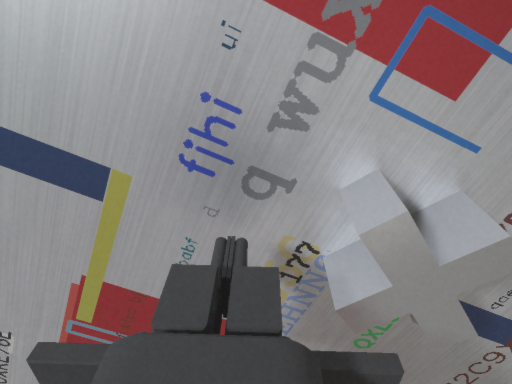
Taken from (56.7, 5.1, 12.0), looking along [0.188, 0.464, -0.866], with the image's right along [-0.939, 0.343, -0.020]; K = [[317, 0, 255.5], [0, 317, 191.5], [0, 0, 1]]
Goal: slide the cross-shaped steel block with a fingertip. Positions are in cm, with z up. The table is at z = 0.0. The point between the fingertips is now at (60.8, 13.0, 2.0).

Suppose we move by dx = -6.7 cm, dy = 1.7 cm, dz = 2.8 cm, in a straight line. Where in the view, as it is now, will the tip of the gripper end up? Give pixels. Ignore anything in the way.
(438, 299)

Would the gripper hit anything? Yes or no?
No

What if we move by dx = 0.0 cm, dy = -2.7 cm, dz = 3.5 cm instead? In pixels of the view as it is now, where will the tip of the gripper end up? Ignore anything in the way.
(185, 270)

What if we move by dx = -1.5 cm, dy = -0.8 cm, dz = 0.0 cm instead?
(260, 230)
